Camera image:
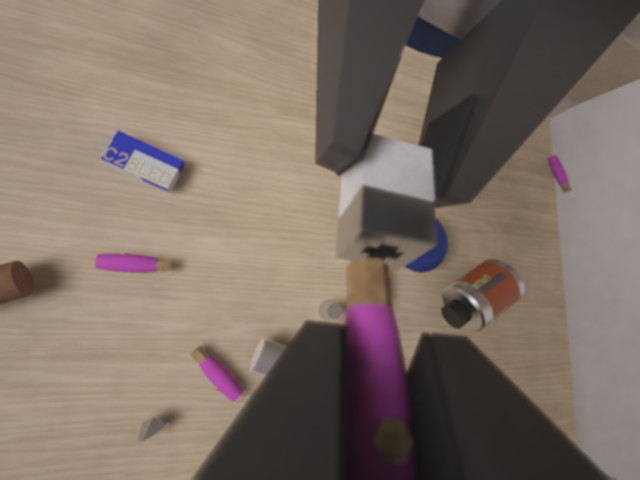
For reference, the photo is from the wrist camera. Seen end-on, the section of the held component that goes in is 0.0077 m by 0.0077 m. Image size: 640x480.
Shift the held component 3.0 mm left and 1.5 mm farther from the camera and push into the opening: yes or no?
No. That move goes the wrong way. Swing the held component's tail end 5° left, pivoting on its tip. Twist it 3° clockwise, as seen from its tail end. Move the held component 3.0 mm right and 1.5 mm farther from the camera. Then guide it straight in.

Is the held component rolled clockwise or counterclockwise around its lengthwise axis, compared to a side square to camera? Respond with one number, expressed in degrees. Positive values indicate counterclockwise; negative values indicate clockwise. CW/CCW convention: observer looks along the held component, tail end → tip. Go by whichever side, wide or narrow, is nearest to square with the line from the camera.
-20

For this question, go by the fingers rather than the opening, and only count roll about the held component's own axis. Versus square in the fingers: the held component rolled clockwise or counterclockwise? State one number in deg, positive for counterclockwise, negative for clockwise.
-11
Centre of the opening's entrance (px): (382, 252)
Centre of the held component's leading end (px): (366, 265)
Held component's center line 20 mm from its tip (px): (373, 374)
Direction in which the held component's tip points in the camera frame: [0.00, -0.90, 0.44]
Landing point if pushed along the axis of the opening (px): (367, 249)
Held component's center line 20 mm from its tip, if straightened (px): (362, 374)
